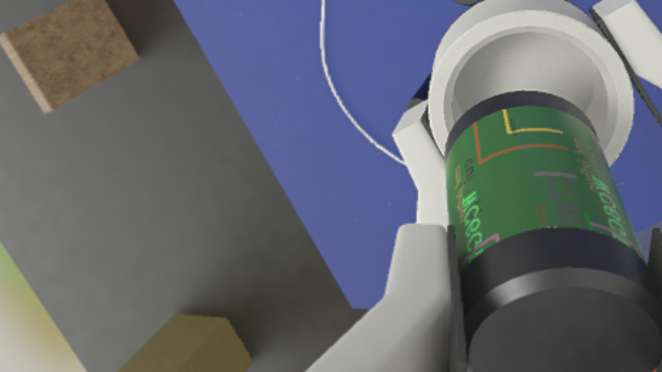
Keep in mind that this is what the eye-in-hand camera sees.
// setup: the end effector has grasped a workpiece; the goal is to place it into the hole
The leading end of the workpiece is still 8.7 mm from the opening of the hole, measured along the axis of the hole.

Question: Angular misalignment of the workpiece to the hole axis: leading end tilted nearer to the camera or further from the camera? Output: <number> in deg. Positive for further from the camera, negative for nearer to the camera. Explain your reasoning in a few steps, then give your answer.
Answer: Leading end at [519, 148]
50 mm back along its center line: [560, 337]
If it were straight, that would be at [541, 280]
The difference has a component of 66.1 px further from the camera
At about 5.25 px/mm, that's 66.1 / 5.25 = 12.6 mm
Its rear end leans asin(12.6 / 50) = 15° that way, so its leading end points nearer to the camera
Final answer: -15

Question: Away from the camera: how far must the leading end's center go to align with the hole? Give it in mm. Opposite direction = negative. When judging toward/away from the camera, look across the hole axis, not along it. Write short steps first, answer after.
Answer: Leading end at [519, 148], hole at [529, 109]
Gap along the axis ≈ 8.7 mm
Pushed straight in, it lands at [517, 133]
Its miss has a component of 21.6 px further from the camera
Scale that way ≈ 3.77 px/mm
Offset = 21.6 / 3.77 = 5.7 mm
Final answer: -5.7

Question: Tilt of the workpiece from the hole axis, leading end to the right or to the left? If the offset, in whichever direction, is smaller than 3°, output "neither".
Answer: neither

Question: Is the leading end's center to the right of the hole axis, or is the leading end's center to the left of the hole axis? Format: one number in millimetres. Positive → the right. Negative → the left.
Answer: -4.2
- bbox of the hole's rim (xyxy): [451, 34, 609, 180]
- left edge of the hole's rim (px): [453, 122]
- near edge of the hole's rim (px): [515, 35]
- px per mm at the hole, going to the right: 4.1
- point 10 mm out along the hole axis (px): [533, 125]
